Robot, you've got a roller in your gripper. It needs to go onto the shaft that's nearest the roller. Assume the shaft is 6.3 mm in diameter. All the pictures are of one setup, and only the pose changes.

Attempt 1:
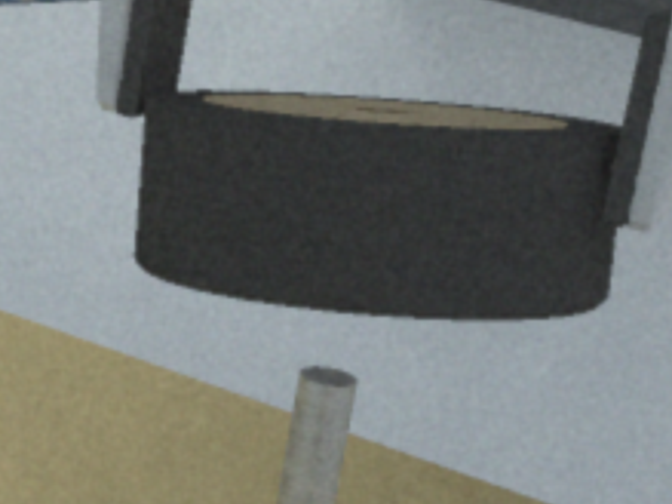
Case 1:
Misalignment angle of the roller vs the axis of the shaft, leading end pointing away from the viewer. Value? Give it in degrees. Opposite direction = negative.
-8
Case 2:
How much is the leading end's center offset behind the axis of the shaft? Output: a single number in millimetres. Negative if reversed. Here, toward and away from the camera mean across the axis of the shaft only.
-2.4
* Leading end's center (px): (367, 281)
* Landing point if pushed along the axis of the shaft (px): (348, 387)
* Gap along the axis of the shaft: 11.7 mm

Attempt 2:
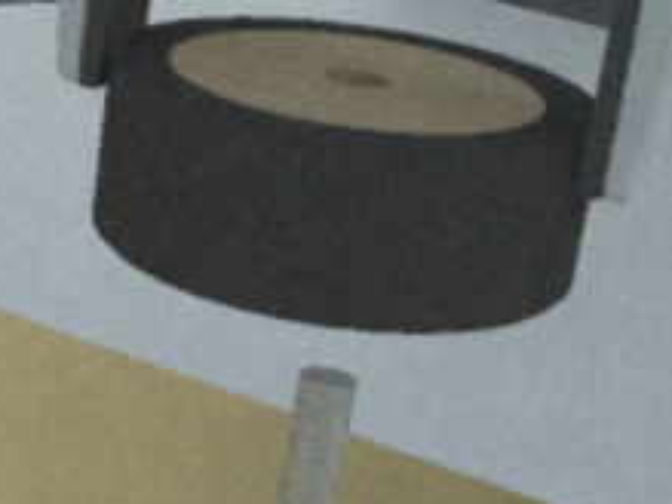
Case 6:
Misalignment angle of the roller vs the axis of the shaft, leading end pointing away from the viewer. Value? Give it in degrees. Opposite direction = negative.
3
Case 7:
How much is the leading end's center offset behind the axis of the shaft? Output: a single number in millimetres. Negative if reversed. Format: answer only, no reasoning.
-7.2
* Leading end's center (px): (328, 247)
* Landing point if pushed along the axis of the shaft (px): (303, 393)
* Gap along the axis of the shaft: 15.8 mm

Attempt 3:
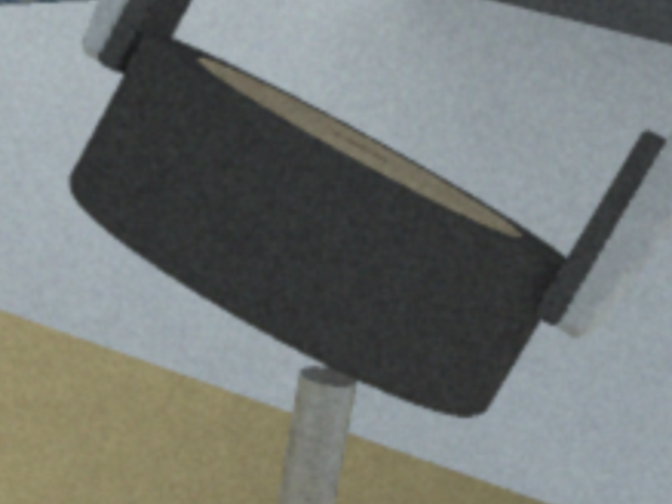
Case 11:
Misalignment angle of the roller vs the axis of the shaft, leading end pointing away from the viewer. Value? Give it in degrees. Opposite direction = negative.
-8
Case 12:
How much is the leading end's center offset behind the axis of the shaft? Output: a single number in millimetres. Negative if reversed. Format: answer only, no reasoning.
-7.2
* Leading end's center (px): (273, 298)
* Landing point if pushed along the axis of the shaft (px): (259, 386)
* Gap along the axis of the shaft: 9.7 mm

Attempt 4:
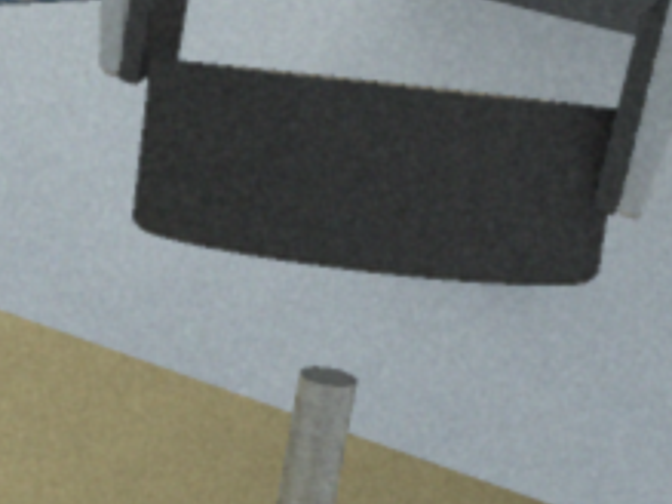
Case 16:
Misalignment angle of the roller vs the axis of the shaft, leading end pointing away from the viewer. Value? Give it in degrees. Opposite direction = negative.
-10
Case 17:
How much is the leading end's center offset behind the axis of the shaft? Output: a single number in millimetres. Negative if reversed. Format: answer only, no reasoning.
1.2
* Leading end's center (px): (361, 251)
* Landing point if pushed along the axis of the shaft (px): (338, 374)
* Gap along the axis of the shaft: 13.8 mm

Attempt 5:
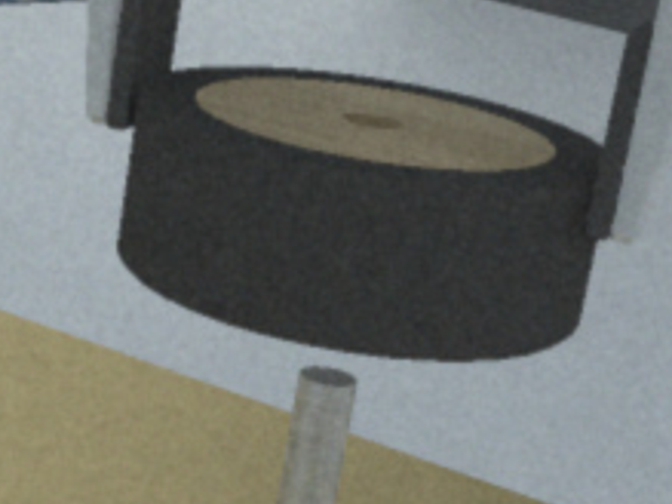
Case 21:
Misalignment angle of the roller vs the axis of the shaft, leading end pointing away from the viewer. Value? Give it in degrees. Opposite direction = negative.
0
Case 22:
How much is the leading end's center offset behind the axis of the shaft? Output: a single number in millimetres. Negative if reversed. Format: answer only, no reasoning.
0.0
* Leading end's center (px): (344, 285)
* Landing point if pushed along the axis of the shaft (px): (328, 376)
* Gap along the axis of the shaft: 10.2 mm
